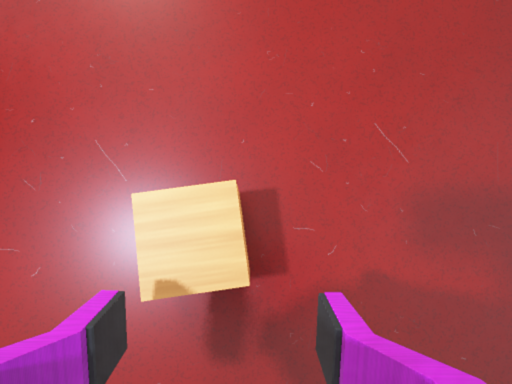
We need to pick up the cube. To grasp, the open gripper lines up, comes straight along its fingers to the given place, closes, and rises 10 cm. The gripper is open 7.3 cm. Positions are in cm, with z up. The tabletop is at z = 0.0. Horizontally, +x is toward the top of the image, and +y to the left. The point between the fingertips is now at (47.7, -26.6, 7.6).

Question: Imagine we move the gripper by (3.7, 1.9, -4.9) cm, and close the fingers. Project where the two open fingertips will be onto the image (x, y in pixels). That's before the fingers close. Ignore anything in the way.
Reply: (130, 224) and (262, 226)

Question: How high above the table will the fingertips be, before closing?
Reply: 2.7 cm

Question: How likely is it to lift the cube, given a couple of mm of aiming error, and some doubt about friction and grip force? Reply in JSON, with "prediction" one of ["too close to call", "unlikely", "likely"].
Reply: {"prediction": "likely"}

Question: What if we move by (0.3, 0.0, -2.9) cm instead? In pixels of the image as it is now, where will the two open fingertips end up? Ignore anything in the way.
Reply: (151, 295) and (303, 296)

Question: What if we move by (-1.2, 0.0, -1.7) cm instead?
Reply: (140, 336) and (309, 337)

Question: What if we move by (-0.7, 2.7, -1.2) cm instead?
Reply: (73, 327) and (248, 329)

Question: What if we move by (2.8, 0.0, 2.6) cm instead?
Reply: (97, 251) and (332, 254)

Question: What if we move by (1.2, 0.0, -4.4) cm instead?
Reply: (161, 272) and (298, 274)

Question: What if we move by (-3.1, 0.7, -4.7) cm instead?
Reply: (145, 356) and (285, 357)
